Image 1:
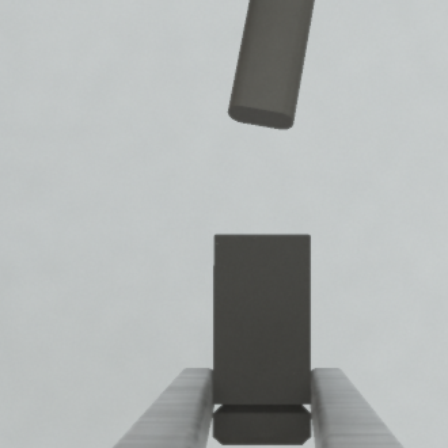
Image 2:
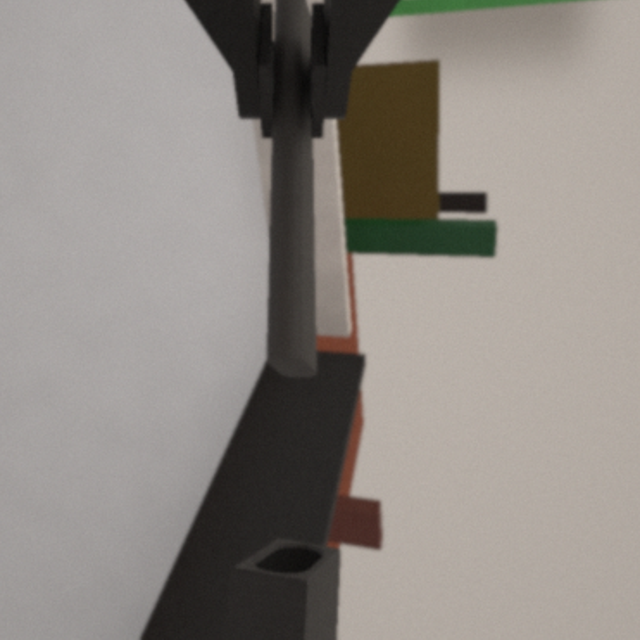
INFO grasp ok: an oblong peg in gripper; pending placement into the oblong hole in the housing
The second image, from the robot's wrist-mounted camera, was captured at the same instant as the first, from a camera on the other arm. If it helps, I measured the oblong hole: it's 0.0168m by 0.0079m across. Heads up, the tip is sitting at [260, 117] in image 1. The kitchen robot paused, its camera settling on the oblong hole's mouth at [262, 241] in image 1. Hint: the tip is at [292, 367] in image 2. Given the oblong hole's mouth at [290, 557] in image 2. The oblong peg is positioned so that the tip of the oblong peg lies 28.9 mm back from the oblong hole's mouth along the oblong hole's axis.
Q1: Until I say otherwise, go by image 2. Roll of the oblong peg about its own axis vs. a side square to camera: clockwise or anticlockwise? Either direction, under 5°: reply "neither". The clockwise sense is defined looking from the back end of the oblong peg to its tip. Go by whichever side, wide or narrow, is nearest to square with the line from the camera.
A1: Clockwise
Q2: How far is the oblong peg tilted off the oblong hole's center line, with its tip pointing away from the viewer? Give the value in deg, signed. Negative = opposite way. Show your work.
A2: If it were straight, the oblong peg would be seen about 92° from end-on
It's seen about 103° from end-on
Its back end leans 103 - 92 = 11° away from the viewer, so its tip points toward the viewer
Answer: -11
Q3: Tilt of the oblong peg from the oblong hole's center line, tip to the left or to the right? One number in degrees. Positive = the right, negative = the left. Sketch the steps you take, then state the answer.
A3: Tip at [292, 367]
50 mm back along its center line: [293, 130]
If it were straight, that would be at [311, 104]
The difference has a component of 17.3 px to the left
At about 4.93 px/mm, that's 17.3 / 4.93 = 3.5 mm
Its back end leans asin(3.5 / 50) = 4° that way, so its tip points to the right
Answer: 4
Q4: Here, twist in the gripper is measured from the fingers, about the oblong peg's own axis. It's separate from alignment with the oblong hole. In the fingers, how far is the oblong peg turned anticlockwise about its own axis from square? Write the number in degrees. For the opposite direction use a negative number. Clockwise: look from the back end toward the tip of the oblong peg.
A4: -15
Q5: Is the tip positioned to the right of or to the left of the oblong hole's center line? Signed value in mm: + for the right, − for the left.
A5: -1.8
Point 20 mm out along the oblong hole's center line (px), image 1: [262, 153]
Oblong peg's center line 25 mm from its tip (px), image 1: [278, 22]
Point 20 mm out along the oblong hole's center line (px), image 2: [299, 423]
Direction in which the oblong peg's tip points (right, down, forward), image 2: [0.00, 0.90, -0.44]
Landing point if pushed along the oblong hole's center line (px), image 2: [279, 556]
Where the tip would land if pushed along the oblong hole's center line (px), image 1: [260, 243]
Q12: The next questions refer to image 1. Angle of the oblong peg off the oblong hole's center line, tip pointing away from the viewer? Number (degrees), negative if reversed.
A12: -7
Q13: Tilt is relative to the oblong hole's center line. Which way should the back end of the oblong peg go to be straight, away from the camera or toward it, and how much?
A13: Toward the camera, 7 degrees.
